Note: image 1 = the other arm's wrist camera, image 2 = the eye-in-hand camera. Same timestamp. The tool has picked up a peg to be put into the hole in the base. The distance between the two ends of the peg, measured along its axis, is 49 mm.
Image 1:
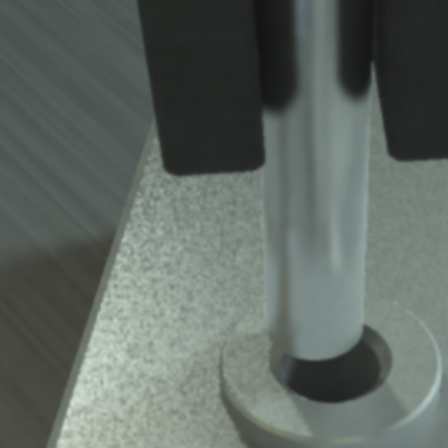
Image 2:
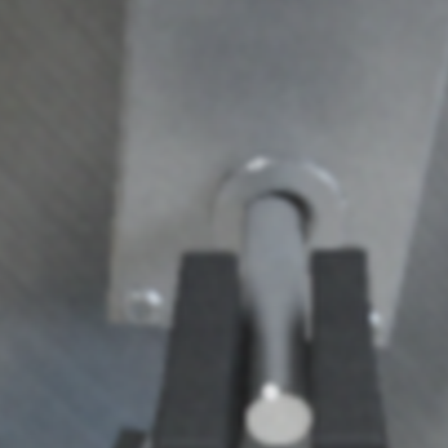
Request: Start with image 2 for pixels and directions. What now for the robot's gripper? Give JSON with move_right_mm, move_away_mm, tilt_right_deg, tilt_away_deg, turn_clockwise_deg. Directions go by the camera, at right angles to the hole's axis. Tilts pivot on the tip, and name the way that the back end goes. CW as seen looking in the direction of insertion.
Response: {"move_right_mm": 1.4, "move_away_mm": 1.4, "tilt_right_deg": 0, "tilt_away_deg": 0, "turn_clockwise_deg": 0}

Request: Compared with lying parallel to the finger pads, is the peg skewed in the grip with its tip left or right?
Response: Left
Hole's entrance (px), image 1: (330, 358)
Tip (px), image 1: (314, 331)
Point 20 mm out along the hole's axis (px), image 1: (332, 190)
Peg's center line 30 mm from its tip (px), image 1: (314, 53)
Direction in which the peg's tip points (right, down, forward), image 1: [-0.03, 0.65, 0.76]
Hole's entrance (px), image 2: (279, 221)
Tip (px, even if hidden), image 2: (270, 221)
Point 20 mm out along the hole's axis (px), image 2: (283, 289)
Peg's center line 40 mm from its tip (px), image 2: (276, 374)
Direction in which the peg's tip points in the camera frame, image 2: [-0.09, -0.59, 0.80]
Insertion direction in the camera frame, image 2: [-0.09, -0.59, 0.80]
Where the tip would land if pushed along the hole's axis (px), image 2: (269, 214)
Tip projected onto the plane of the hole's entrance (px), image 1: (314, 349)
